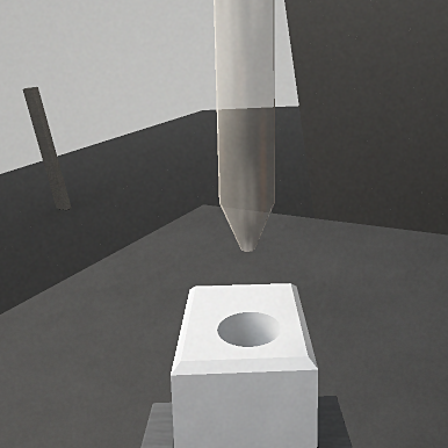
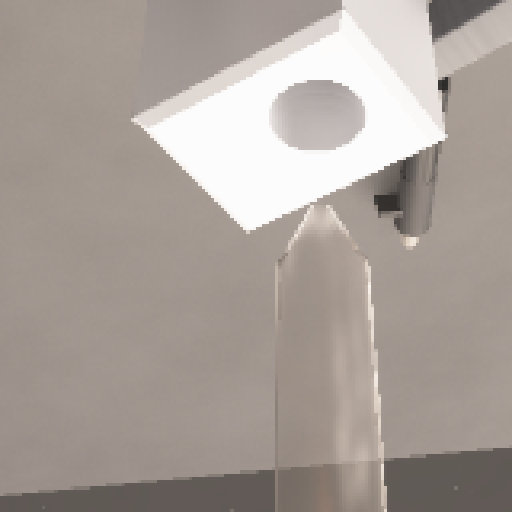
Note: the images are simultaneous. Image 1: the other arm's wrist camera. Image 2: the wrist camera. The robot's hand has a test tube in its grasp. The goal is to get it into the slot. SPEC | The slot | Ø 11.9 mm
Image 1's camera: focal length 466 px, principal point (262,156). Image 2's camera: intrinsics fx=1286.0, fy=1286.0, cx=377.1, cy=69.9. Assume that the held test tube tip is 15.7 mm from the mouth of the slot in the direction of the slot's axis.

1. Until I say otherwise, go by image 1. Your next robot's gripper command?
It's lined up and straight, so guide it straight in.
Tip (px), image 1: (248,249)
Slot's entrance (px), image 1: (249,328)
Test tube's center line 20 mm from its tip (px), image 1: (246,139)
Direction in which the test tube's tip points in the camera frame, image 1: [0.01, 0.98, 0.19]
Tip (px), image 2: (320,210)
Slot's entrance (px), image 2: (317,116)
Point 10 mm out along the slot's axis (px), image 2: (319,175)
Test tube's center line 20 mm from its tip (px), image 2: (325,356)
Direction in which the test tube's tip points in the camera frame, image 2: [-0.06, -0.64, 0.77]
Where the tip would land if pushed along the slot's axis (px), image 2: (317,116)
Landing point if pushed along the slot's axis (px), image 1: (249,328)
